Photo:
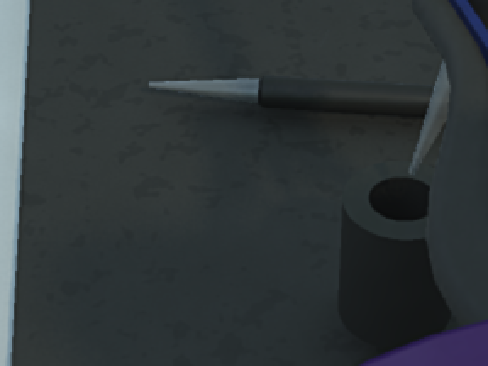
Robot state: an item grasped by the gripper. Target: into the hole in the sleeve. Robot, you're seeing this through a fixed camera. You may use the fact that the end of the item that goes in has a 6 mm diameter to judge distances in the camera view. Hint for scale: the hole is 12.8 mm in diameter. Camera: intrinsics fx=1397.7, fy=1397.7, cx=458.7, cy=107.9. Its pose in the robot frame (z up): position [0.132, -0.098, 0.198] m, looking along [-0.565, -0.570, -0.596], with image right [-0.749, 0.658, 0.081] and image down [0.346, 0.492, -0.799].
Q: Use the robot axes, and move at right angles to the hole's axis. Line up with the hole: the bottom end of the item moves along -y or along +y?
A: -y

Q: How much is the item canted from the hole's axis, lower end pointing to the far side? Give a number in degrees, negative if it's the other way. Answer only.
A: -7

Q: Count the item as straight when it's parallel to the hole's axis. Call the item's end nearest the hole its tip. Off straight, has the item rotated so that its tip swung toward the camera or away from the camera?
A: Toward the camera

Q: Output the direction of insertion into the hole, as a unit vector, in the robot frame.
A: [0.00, 0.00, -1.00]

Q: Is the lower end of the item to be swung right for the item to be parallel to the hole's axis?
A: Yes

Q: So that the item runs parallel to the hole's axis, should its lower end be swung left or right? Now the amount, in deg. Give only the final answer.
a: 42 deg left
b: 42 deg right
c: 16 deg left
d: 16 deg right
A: d

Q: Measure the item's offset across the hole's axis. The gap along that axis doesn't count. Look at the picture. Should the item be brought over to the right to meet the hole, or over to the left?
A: left

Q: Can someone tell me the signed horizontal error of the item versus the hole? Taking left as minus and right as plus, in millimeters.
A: +1.3 mm

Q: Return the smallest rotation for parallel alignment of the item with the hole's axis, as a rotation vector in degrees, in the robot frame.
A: [6, 17, 0]

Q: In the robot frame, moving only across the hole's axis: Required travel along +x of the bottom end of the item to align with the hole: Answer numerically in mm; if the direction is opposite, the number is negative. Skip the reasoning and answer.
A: +0.9

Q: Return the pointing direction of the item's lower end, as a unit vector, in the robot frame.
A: [0.28, -0.10, -0.95]

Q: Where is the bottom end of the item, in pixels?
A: [411, 173]

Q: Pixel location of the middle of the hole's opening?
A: [402, 198]

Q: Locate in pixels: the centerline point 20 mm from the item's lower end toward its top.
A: [450, 84]

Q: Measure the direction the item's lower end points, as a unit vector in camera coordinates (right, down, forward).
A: [-0.36, 0.81, 0.47]

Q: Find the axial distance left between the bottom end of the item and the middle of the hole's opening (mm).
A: 6.3

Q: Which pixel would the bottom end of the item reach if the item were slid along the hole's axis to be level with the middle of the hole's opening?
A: [409, 199]
